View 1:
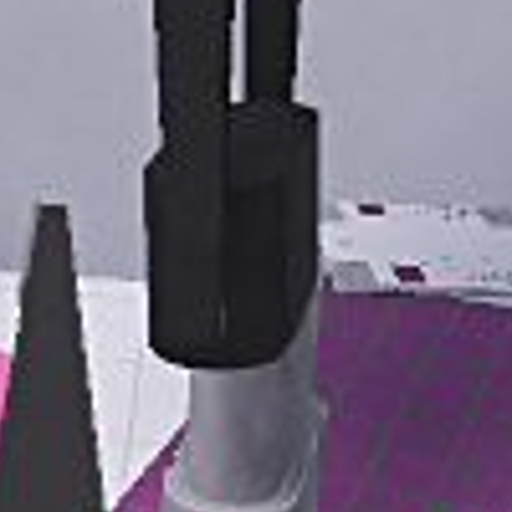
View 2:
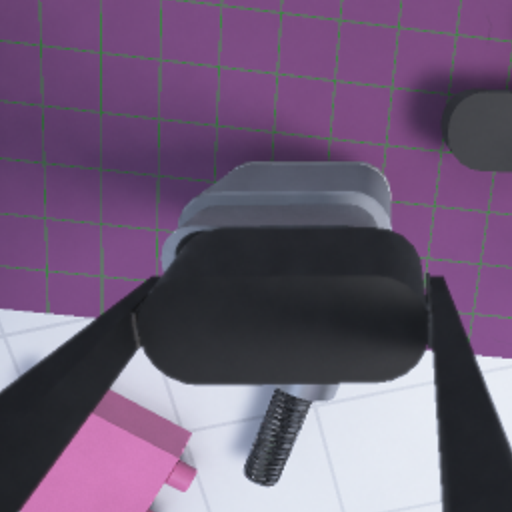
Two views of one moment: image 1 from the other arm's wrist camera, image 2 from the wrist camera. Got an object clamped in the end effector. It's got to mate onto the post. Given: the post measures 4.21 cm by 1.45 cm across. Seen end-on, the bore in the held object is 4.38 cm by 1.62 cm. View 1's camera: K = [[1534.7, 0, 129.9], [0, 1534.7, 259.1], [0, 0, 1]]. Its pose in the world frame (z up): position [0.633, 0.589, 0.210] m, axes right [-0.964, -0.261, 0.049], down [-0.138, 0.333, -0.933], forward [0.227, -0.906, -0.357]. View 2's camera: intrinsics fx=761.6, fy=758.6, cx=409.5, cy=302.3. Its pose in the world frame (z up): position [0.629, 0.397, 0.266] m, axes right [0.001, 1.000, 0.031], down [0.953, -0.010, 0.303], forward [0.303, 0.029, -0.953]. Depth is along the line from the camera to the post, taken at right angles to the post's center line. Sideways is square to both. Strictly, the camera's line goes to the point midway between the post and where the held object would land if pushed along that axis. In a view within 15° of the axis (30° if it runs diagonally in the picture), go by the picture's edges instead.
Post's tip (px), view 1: (261, 308)
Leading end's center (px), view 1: (239, 307)
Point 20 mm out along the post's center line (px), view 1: (271, 183)
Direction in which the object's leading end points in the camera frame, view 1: [0.04, 0.94, 0.33]
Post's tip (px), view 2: (270, 261)
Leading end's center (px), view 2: (300, 275)
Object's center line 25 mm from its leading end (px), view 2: (285, 330)
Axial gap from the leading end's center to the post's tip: 2.2 mm
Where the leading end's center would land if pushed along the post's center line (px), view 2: (301, 272)
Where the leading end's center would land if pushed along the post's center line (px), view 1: (238, 321)
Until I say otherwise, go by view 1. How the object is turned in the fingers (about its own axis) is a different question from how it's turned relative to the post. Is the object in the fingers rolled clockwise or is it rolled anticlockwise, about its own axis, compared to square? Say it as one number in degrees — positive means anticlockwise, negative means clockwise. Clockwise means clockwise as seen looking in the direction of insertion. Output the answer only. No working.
-0.1
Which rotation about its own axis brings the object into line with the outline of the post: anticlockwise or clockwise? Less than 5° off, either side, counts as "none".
none
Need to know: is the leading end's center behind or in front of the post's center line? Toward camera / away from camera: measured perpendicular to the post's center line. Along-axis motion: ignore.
In front
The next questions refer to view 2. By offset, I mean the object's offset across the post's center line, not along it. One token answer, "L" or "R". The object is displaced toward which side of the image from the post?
R
